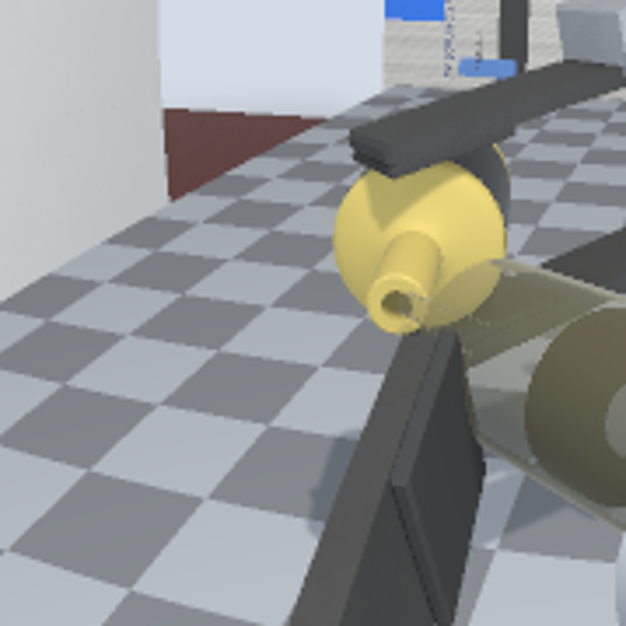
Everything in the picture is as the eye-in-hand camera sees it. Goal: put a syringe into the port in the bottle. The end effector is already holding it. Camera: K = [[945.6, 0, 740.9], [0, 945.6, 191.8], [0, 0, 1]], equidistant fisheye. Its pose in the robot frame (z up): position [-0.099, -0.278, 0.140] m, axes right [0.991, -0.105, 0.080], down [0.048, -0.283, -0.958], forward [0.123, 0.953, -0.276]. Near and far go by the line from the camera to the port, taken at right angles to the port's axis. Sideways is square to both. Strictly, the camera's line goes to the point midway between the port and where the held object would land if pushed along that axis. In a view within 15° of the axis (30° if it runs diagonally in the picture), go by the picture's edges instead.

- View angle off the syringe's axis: 30°
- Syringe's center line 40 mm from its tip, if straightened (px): (365, 443)
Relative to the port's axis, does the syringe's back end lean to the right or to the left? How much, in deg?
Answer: Right, 29°
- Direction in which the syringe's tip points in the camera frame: [-0.72, -0.13, 0.68]
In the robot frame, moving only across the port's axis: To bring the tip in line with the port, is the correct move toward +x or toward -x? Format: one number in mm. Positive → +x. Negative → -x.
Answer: -2.2
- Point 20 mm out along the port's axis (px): (377, 363)
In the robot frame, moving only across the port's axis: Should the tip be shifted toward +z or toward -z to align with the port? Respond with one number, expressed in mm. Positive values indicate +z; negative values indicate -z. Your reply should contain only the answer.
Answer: -1.7
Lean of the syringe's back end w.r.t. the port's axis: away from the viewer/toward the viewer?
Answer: Toward
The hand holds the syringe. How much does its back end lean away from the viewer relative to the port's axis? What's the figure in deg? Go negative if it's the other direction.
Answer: -19
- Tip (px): (408, 303)
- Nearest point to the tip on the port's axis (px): (393, 314)
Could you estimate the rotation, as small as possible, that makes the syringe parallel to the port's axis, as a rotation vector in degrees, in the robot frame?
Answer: [6, -1, -33]
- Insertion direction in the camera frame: [-0.21, -0.25, 0.94]
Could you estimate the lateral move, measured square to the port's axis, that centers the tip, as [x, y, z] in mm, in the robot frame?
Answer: [-2.2, -0.3, -1.7]
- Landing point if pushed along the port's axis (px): (411, 295)
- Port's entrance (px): (396, 305)
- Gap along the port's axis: 3.2 mm
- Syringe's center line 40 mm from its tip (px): (571, 384)
